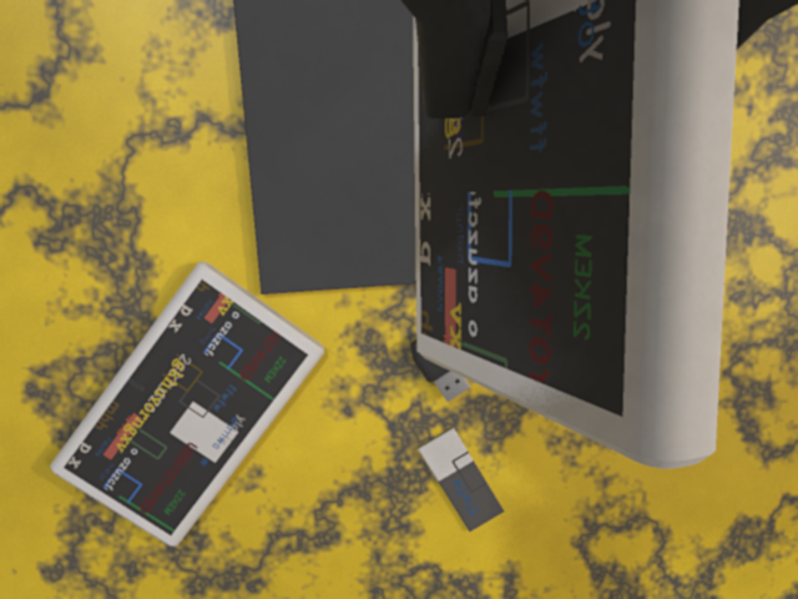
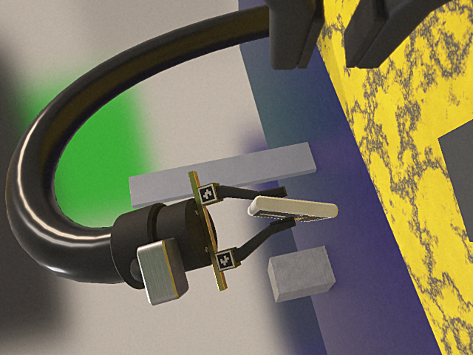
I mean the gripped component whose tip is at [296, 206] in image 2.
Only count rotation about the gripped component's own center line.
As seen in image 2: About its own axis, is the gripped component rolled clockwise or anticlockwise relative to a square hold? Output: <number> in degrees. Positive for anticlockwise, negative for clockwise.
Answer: -22
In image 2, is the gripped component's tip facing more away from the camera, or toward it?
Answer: Toward
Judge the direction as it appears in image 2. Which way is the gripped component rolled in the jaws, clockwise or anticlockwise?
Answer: Clockwise
